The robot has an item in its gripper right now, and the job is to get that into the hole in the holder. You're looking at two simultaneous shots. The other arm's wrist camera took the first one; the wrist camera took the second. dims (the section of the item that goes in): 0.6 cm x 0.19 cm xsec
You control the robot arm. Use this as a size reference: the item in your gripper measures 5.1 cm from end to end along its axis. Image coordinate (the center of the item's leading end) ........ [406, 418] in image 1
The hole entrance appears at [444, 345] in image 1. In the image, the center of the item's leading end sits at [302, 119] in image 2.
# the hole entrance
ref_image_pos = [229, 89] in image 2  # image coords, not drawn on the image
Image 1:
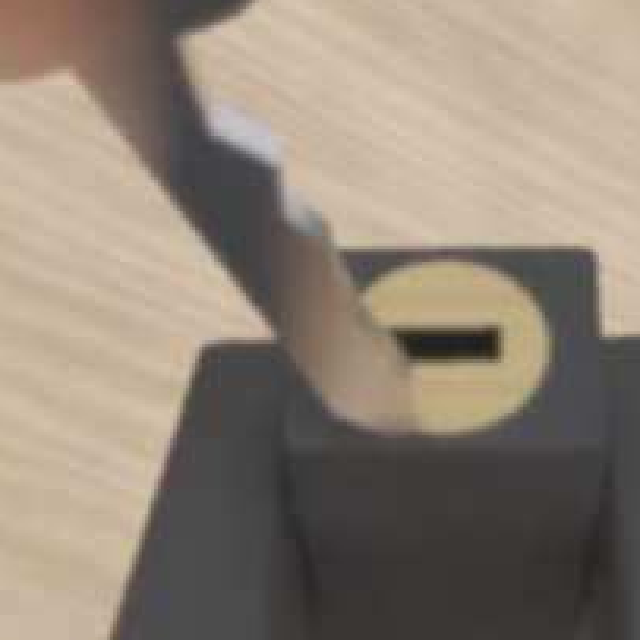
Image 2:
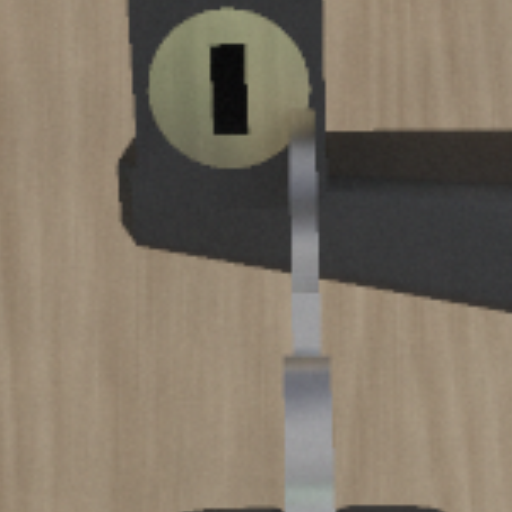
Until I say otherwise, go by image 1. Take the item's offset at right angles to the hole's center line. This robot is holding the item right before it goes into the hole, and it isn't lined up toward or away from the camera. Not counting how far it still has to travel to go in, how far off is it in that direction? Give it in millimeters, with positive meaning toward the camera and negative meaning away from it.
+5.3 mm

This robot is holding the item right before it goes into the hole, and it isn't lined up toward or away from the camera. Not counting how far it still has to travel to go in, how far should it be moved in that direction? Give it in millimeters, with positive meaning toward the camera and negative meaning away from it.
-5.3 mm

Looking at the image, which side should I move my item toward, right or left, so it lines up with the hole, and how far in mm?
Right, 2.3 mm

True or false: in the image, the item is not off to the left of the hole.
False

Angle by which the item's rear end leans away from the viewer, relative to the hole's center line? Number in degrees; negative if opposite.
2.5

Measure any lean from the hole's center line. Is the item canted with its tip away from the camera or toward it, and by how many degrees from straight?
Tip toward the camera, 2.5°

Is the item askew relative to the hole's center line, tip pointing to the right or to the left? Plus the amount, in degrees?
20.9 degrees right

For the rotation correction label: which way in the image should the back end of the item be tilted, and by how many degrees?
Right, 20.9°

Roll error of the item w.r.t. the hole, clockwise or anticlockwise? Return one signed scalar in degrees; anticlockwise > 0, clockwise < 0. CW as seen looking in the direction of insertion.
0.0
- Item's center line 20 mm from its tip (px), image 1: [253, 206]
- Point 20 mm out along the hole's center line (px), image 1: [442, 120]
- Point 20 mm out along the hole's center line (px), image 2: [232, 169]
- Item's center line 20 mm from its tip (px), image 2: [305, 295]
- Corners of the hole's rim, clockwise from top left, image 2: [209, 44], [245, 43], [248, 134], [213, 135]
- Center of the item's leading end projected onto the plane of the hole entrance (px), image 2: [301, 117]
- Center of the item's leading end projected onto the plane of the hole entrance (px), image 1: [406, 423]

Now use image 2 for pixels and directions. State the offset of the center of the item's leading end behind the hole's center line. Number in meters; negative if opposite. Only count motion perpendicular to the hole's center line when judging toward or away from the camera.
0.0025

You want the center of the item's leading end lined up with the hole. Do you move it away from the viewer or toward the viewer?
Toward
